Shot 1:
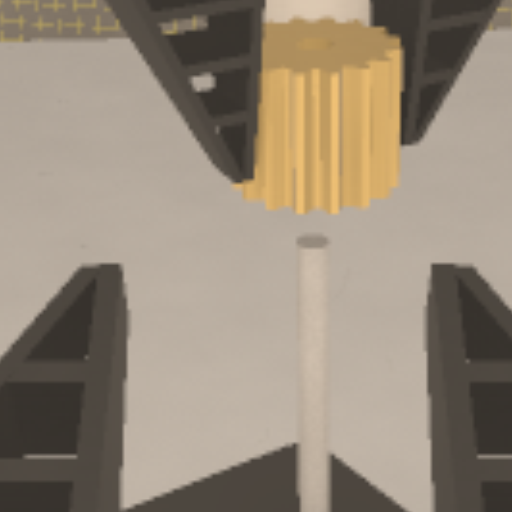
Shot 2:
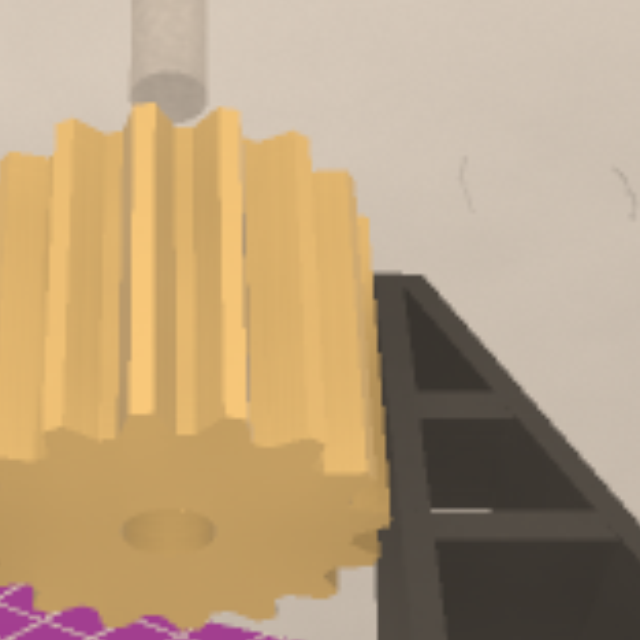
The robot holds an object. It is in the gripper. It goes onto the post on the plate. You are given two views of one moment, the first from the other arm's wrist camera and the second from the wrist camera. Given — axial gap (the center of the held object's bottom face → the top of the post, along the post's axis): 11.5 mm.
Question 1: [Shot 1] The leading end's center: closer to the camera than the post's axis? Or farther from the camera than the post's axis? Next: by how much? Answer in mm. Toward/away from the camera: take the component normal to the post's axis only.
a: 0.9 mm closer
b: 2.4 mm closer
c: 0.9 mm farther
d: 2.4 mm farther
a

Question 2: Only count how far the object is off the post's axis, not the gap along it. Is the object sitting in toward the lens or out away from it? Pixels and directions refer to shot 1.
in

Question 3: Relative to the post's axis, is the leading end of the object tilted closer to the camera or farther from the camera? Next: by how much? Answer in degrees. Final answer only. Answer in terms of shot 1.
0°
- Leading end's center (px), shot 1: [315, 179]
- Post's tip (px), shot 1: [312, 241]
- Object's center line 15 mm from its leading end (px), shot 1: [314, 91]
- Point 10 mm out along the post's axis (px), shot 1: [312, 186]
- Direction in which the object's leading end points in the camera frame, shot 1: [0.02, 0.87, 0.49]
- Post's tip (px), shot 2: [168, 98]
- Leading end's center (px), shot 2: [168, 237]
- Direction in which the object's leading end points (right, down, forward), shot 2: [0.00, -0.83, 0.56]
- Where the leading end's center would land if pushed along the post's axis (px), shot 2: [168, 107]
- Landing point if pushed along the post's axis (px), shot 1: [315, 243]
